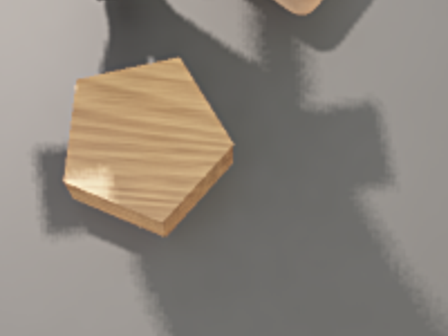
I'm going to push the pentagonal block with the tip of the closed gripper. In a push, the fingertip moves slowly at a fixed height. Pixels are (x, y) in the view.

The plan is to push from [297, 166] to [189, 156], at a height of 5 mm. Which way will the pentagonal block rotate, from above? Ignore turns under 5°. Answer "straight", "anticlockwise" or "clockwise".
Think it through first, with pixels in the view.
In the view, it goes mostly left.
The center of mass is at [145, 146]. Projected to the push's height, it's at [146, 151].
The push's line passes through the center of mass.
Pushing left, through the center of mass, slides it with almost no turn.
Answer: straight
